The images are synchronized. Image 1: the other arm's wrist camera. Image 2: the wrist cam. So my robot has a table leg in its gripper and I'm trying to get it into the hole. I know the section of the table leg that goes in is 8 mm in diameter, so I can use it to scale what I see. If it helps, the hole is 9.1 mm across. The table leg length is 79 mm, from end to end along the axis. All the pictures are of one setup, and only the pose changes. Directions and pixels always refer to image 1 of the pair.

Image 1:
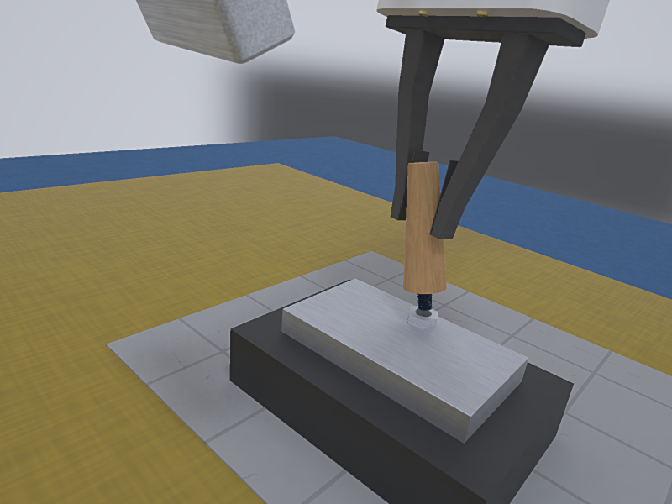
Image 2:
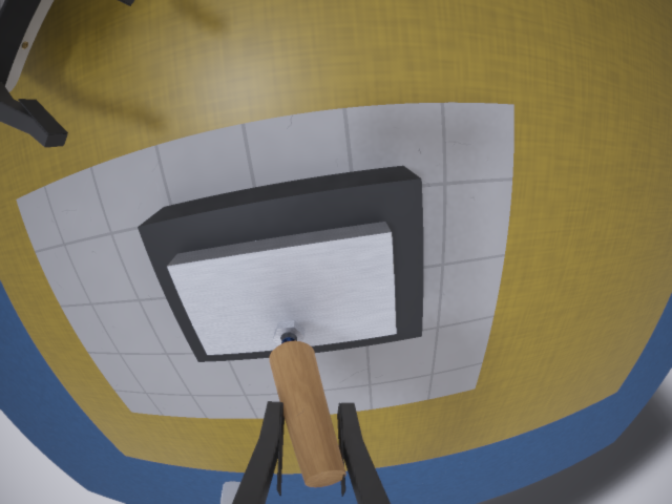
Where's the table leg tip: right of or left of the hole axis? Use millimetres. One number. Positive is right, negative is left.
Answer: 0.4
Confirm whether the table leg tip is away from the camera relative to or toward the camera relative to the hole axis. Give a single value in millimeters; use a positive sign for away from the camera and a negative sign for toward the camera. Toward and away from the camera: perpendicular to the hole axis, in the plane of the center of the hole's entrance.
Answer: 0.3
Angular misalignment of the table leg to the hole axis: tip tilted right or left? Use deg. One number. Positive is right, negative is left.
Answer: 10
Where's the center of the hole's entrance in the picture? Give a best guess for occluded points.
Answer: [423, 312]

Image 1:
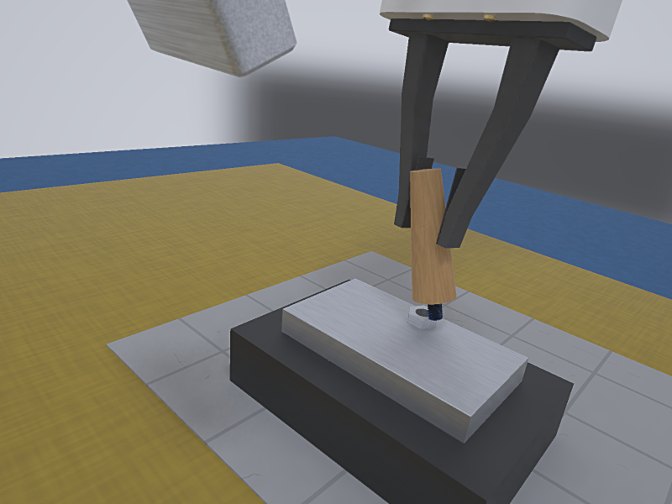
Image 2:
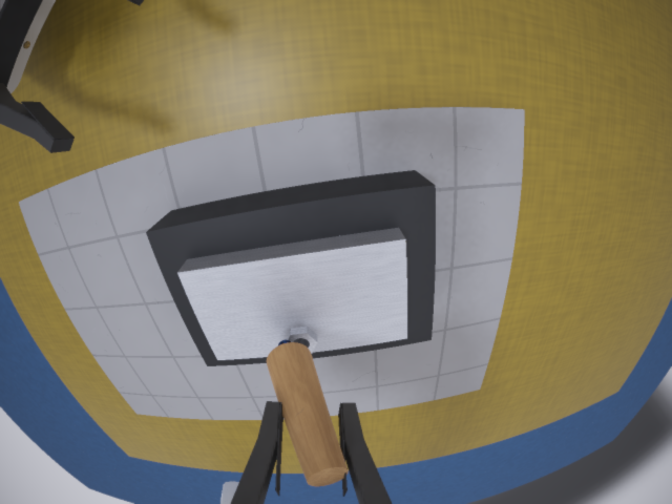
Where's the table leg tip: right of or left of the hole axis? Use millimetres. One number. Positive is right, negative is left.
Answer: 6.9
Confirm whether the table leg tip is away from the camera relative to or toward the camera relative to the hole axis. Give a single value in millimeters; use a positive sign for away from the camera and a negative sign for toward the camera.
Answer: -5.4
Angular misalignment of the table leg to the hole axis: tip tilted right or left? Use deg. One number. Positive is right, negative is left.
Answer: 14
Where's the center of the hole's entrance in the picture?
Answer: [423, 312]

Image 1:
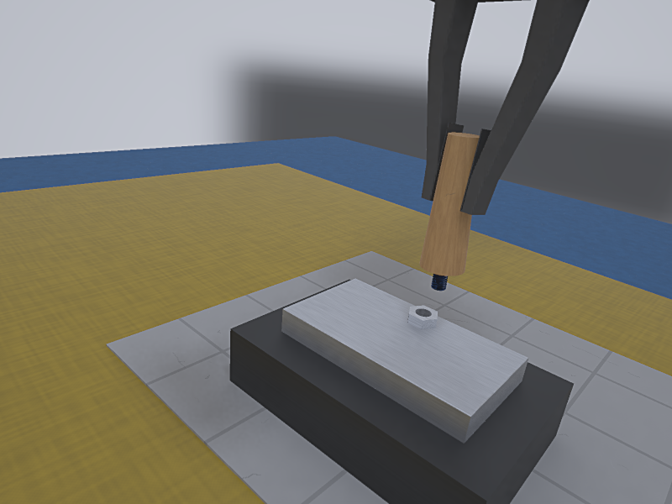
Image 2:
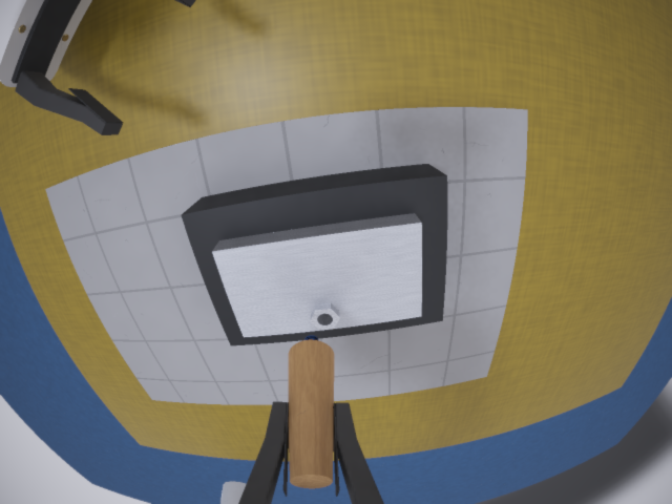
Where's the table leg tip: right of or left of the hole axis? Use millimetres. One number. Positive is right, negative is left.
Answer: 5.3
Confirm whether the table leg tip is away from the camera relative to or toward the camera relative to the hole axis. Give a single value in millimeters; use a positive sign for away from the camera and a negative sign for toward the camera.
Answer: -4.9
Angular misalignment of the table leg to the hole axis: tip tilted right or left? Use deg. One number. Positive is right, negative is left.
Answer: 1
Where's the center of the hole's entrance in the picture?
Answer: [423, 312]

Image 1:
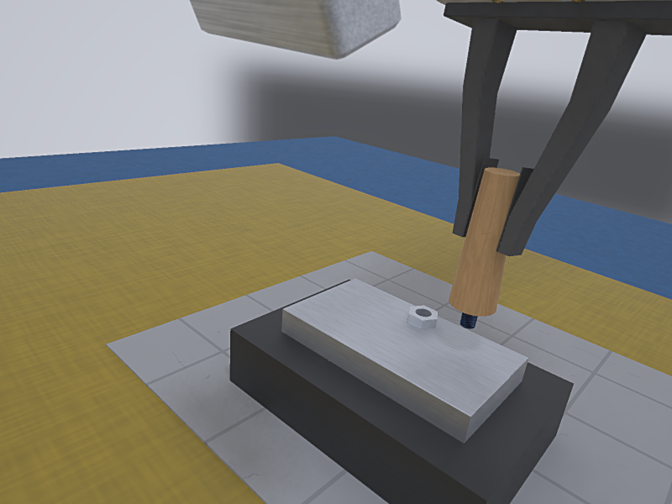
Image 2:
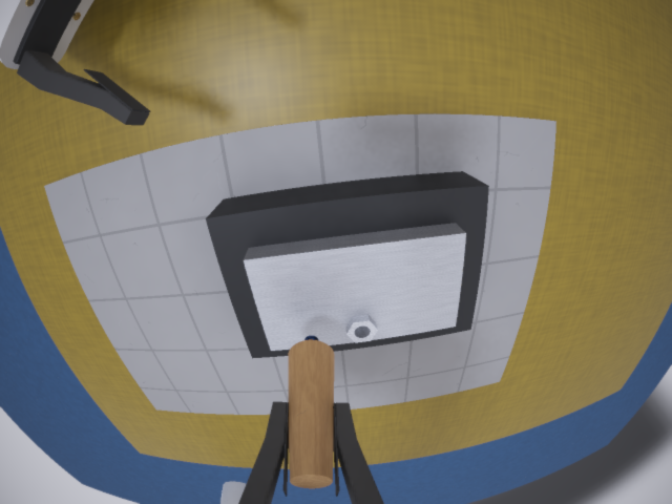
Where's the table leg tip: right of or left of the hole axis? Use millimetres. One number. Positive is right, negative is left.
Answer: 23.3
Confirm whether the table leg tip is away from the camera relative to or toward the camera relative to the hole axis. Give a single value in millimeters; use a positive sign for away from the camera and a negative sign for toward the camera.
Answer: -15.6
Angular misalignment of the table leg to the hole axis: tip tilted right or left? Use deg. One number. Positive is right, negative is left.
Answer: 0
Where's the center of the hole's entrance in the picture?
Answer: [423, 312]

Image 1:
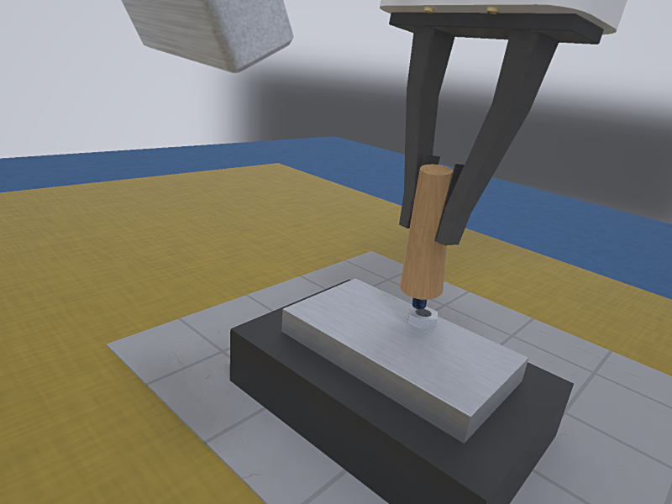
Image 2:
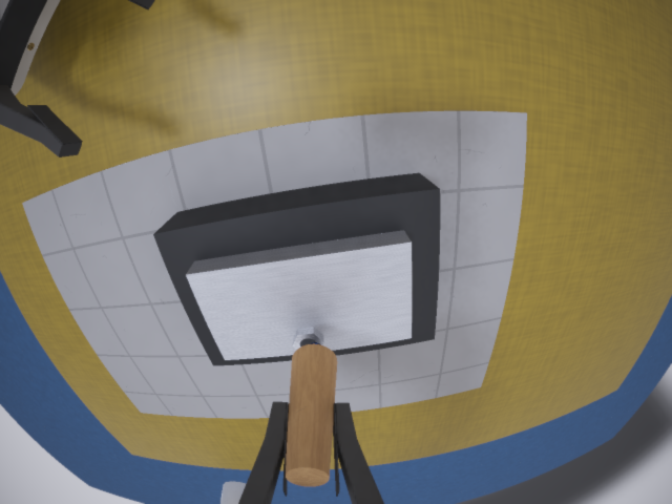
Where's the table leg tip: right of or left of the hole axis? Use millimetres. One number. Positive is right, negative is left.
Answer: -3.1
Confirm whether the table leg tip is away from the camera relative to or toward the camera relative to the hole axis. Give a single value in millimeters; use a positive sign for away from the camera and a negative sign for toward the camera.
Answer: 2.6
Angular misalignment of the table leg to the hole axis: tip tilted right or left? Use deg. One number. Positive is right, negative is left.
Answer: 2
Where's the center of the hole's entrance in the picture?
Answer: [423, 312]
